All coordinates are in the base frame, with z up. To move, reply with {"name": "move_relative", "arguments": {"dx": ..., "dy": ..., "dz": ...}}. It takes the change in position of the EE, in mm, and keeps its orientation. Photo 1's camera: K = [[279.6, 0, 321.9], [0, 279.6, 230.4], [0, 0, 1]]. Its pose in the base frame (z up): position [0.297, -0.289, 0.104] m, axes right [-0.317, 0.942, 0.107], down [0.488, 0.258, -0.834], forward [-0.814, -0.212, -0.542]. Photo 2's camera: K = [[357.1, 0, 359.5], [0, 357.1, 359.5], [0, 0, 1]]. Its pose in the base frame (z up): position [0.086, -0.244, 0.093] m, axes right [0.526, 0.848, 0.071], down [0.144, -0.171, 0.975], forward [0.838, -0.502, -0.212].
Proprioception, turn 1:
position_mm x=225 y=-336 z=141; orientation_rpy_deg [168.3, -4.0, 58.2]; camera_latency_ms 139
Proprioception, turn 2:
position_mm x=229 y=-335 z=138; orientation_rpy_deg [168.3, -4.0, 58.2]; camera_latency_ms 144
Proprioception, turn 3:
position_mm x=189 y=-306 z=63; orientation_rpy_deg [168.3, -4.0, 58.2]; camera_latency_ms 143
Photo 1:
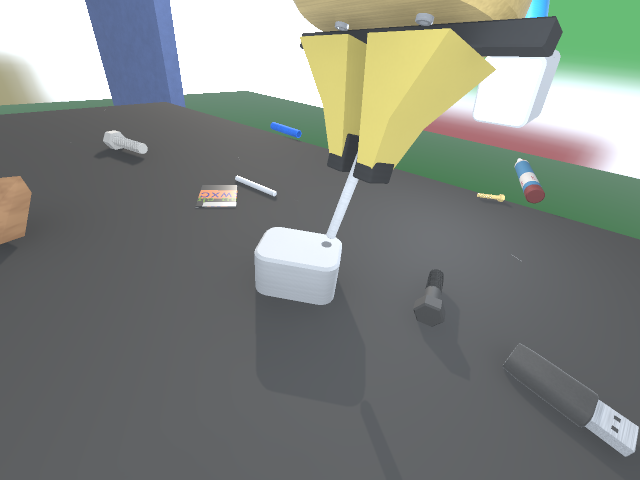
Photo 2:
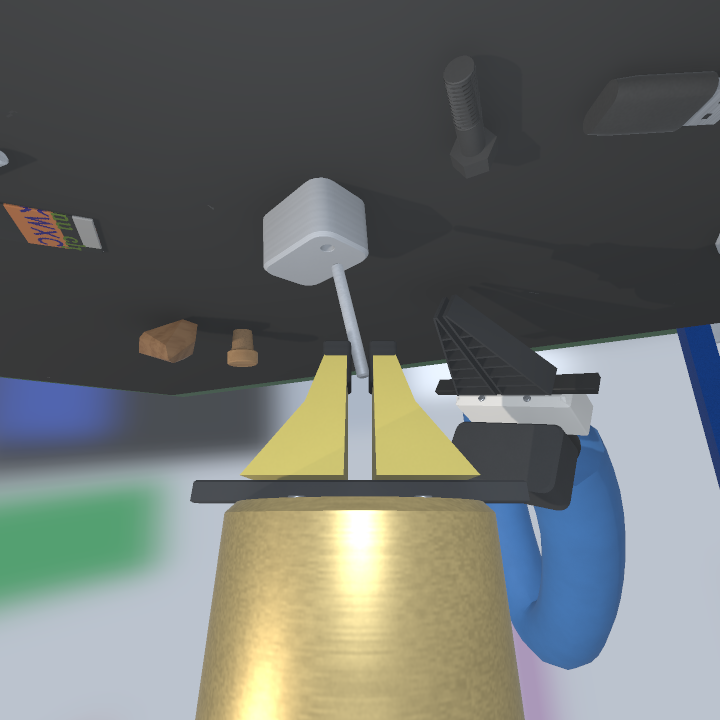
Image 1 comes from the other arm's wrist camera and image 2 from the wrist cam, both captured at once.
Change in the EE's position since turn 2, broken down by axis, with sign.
x=-40 y=29 z=-75
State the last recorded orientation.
[168.3, -4.0, 58.2]
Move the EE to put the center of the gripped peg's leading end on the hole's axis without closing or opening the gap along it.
{"name": "move_relative", "arguments": {"dx": -3, "dy": -2, "dz": 0}}
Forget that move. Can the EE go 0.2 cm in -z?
{"name": "move_relative", "arguments": {"dx": 0, "dy": 0, "dz": -2}}
